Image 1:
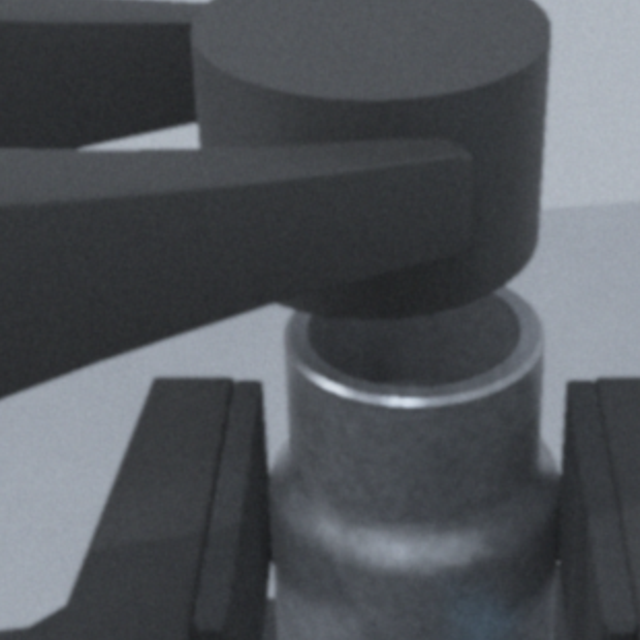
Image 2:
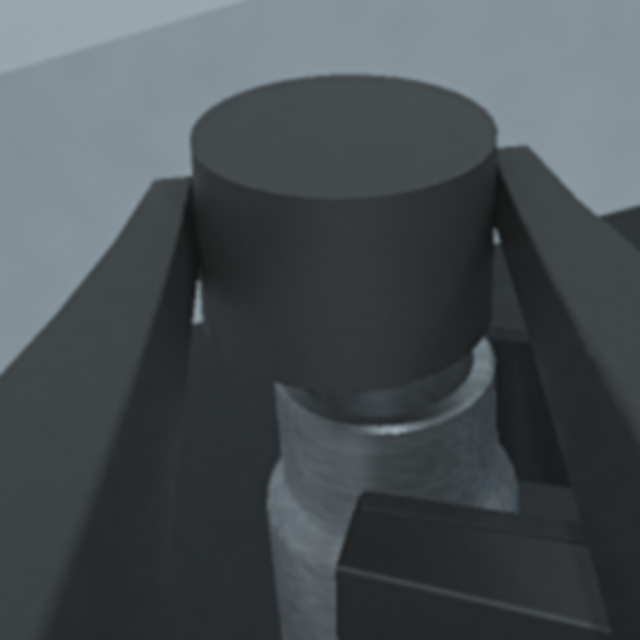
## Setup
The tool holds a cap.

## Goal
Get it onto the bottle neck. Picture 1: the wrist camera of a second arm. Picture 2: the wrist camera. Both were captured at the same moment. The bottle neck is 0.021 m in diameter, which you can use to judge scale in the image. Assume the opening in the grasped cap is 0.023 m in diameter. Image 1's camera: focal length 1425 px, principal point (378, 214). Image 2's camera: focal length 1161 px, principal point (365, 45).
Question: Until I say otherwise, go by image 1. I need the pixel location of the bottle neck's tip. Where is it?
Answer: (413, 326)

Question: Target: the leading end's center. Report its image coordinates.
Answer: (372, 229)

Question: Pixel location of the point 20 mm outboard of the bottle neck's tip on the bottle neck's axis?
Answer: (413, 96)

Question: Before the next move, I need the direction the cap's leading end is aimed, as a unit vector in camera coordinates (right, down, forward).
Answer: [0.00, 0.87, 0.50]

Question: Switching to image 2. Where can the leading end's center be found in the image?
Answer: (347, 305)

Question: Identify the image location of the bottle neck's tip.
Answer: (383, 358)

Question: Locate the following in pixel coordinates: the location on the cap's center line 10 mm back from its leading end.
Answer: (345, 207)

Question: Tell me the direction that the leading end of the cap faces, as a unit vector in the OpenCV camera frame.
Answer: [0.01, 0.94, 0.33]

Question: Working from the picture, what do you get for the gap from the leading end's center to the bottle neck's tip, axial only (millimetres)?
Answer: 8

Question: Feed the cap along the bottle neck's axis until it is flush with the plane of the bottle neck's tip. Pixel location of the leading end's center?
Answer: (353, 377)

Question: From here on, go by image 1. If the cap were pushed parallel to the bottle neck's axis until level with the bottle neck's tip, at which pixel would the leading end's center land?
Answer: (373, 312)

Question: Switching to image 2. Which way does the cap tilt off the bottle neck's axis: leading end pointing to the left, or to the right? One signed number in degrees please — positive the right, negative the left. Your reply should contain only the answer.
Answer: -3

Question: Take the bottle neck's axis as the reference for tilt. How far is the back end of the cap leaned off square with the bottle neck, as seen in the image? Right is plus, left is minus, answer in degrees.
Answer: 3°

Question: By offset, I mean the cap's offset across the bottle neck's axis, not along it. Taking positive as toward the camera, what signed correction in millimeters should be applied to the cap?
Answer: -3 mm

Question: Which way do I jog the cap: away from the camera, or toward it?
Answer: away
